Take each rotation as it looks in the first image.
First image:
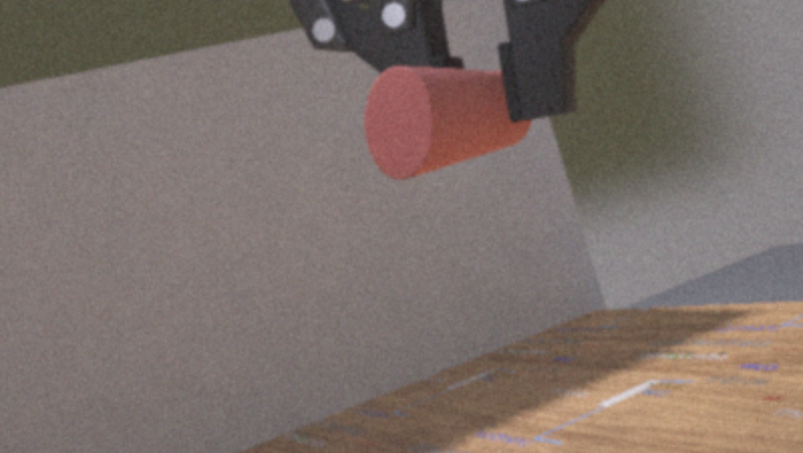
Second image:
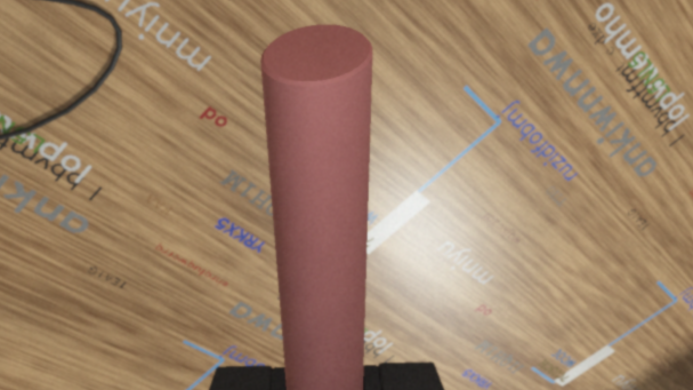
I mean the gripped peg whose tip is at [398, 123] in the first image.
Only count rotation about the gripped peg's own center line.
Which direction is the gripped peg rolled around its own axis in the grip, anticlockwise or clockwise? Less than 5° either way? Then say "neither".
clockwise
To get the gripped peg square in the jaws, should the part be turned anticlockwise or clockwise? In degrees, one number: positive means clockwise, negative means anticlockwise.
-9
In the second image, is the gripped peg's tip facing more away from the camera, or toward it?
toward
